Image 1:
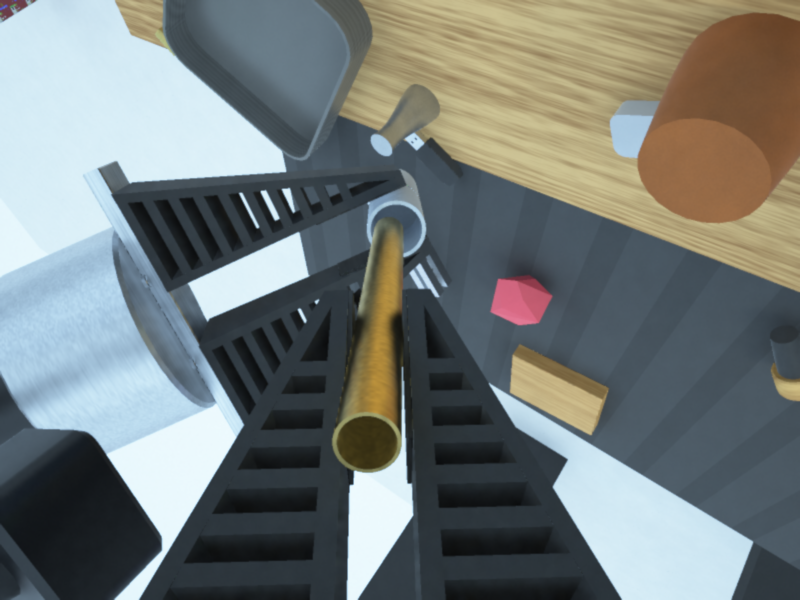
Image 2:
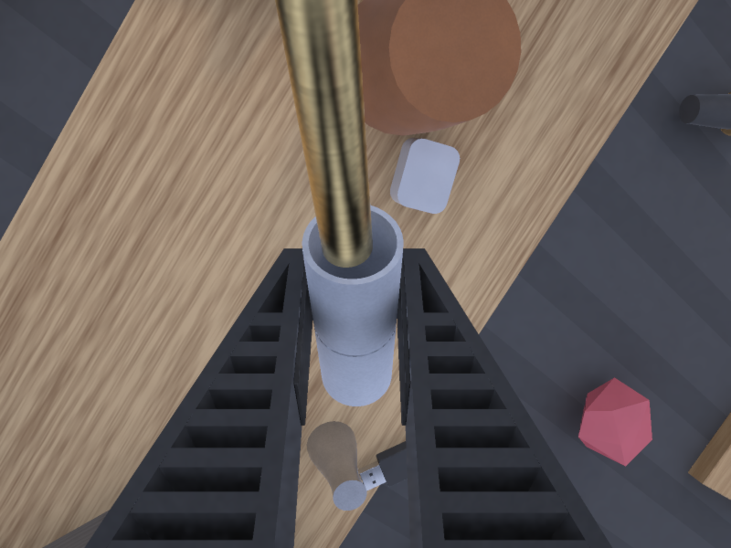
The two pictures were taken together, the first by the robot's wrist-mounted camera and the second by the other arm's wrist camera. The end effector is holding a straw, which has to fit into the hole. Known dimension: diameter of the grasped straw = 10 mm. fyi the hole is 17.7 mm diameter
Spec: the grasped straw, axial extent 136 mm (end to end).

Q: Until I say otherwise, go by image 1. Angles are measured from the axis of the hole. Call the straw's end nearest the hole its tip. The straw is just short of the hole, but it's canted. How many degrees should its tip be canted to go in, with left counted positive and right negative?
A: +2°
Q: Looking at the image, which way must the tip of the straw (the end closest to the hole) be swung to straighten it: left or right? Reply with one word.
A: left
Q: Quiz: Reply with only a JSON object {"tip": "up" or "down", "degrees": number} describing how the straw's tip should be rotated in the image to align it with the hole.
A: {"tip": "up", "degrees": 2}
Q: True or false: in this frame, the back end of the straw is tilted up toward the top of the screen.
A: True
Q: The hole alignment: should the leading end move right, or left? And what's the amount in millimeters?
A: Right, 2.6 mm
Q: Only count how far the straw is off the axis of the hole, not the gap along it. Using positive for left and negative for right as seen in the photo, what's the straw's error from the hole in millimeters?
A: +2.6 mm
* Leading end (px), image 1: [388, 231]
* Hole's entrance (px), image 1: [396, 229]
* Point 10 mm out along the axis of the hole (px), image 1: [396, 237]
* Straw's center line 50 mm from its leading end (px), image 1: [384, 272]
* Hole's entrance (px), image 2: [352, 241]
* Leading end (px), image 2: [347, 246]
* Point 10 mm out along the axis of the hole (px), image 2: [351, 209]
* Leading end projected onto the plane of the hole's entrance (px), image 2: [347, 251]
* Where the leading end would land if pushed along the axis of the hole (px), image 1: [388, 229]
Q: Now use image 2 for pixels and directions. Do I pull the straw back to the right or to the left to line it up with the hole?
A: right
